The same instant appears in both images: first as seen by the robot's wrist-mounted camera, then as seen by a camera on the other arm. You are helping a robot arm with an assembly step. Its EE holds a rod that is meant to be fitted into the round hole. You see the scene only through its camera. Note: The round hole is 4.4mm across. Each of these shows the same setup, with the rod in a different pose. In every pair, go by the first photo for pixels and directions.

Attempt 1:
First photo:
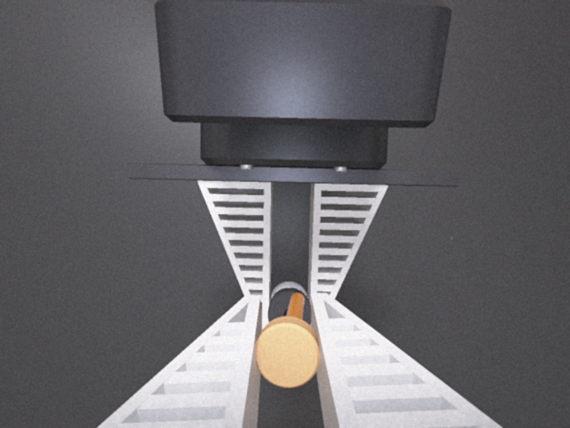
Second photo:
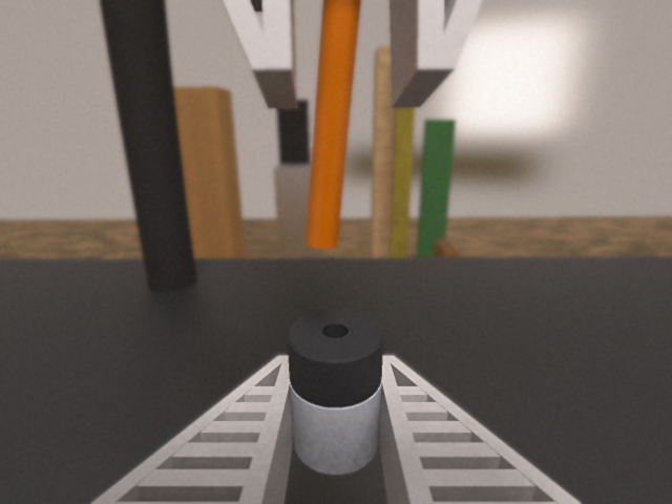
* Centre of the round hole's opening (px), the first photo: [290, 314]
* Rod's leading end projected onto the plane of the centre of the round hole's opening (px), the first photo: [295, 288]
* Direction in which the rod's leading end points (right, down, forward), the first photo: [0.10, -0.03, 0.99]

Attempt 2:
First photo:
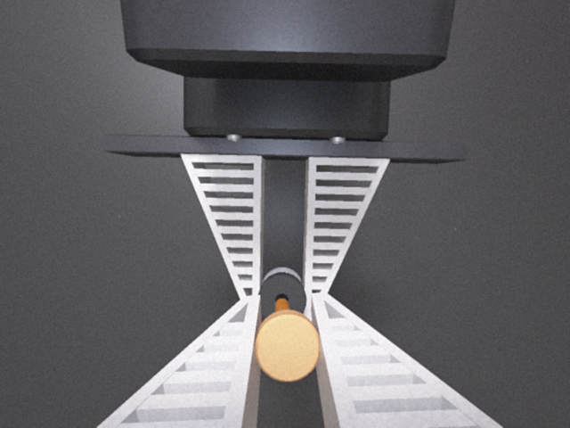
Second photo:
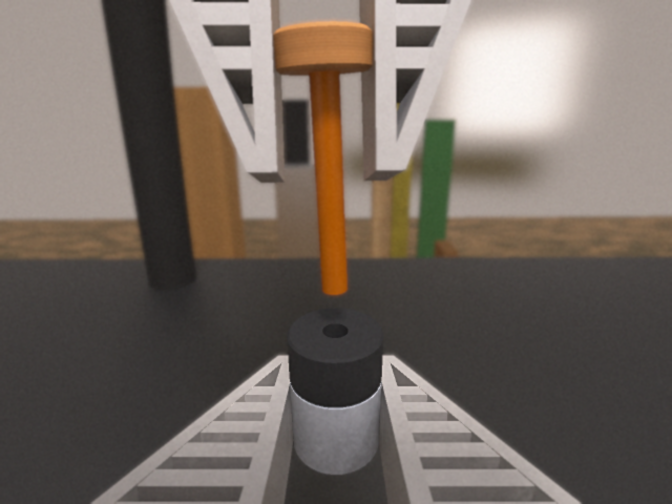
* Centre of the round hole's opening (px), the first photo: [282, 300]
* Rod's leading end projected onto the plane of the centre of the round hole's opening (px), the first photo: [282, 299]
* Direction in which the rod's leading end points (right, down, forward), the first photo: [-0.04, 0.06, 1.00]

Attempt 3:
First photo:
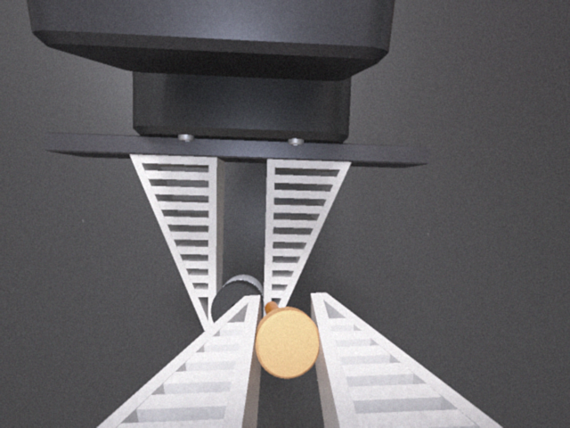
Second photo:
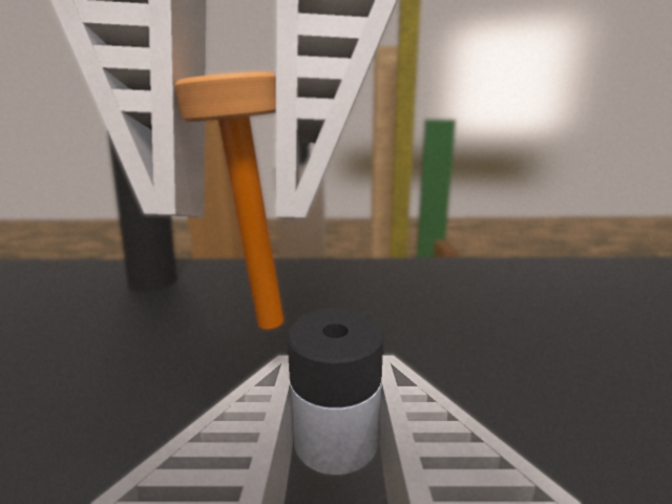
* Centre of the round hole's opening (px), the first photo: [237, 310]
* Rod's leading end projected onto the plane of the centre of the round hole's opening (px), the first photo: [271, 306]
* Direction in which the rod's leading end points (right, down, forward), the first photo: [-0.13, 0.10, 0.99]

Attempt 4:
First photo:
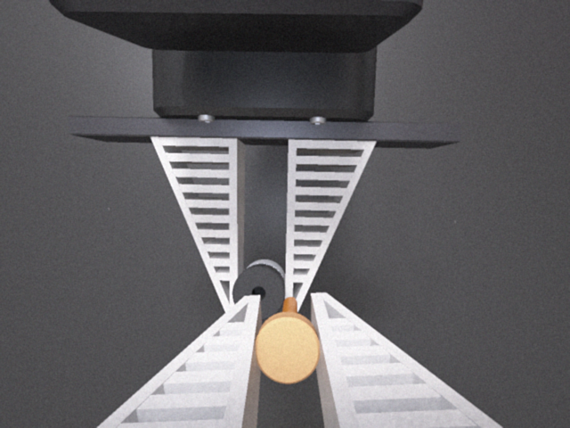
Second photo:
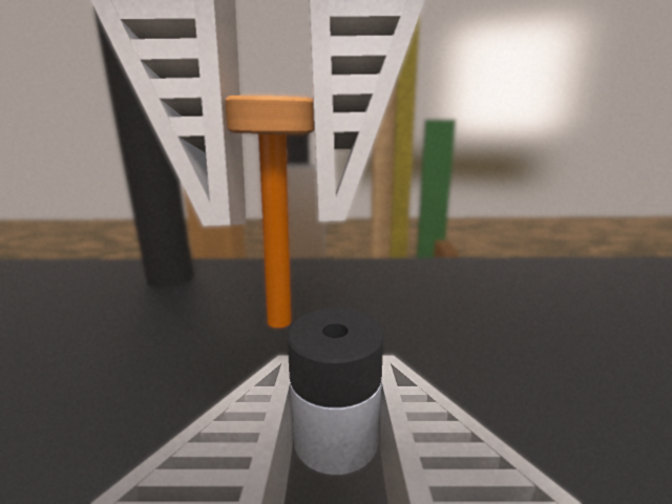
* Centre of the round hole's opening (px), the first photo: [258, 293]
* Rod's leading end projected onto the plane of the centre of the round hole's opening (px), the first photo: [290, 303]
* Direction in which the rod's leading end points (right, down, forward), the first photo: [0.03, 0.03, 1.00]
